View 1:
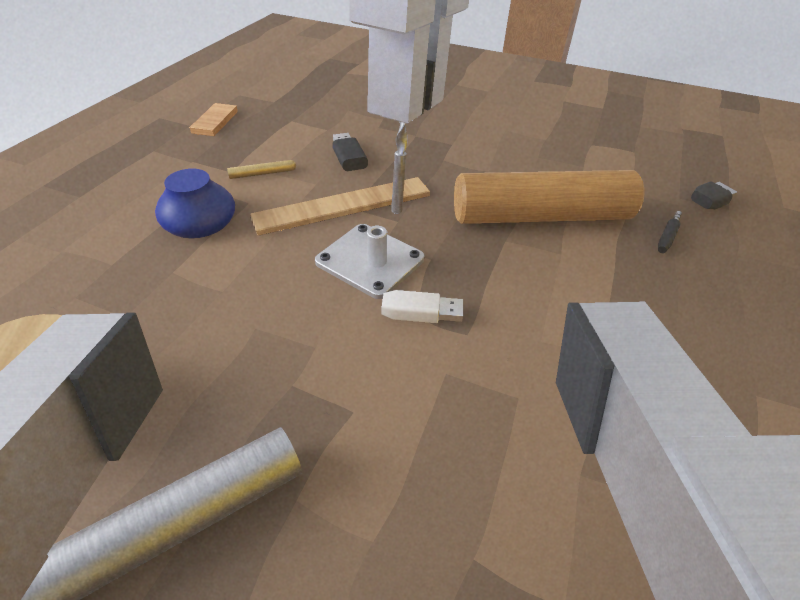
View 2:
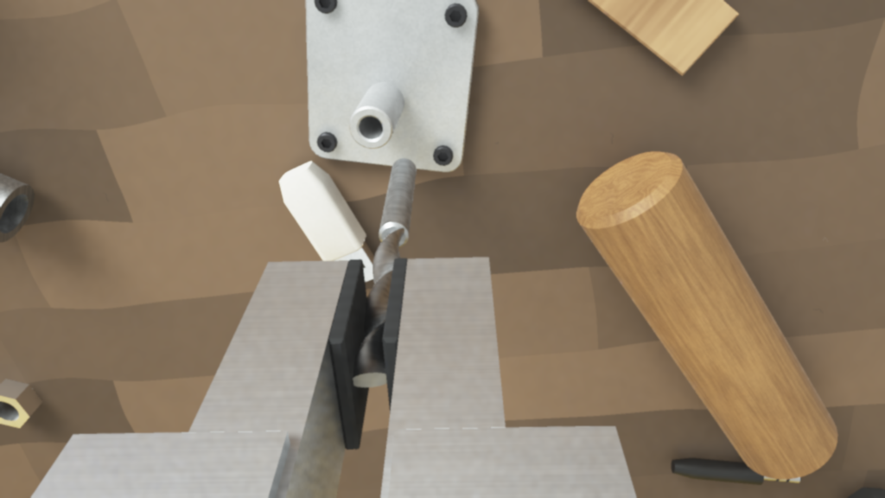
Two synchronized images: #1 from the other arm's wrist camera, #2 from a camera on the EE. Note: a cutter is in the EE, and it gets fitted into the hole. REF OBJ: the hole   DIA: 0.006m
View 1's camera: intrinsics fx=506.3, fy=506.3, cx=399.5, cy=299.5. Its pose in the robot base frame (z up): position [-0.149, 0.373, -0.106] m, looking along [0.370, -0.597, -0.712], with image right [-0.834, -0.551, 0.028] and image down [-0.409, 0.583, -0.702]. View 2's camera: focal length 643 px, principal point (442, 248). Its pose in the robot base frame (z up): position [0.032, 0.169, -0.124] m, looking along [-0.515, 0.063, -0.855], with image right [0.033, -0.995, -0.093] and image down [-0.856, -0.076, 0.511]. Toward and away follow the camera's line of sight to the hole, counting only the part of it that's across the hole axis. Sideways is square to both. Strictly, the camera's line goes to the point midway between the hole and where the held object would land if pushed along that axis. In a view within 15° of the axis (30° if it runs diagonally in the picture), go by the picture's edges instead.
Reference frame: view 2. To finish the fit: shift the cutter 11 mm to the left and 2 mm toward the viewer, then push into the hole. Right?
Not yet. Tilt the cutter's tail end 4 degrees to the left and 2 degrees away from the viewer, pivoting on its leading end. Then make that move, and push it straight in.
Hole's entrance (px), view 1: (377, 231)
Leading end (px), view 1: (396, 211)
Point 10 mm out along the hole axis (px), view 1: (376, 215)
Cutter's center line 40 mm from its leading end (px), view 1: (401, 137)
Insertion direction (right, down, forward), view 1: [-0.03, 0.70, 0.71]
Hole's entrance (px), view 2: (370, 128)
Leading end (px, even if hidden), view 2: (404, 168)
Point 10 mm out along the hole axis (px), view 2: (362, 143)
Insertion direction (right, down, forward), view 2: [0.09, -0.51, 0.85]
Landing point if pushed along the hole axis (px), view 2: (409, 153)
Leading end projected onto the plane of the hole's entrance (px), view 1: (396, 226)
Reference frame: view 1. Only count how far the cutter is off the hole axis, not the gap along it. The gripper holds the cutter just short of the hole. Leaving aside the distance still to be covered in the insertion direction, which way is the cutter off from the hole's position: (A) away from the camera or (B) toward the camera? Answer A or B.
A
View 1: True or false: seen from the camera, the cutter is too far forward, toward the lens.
False
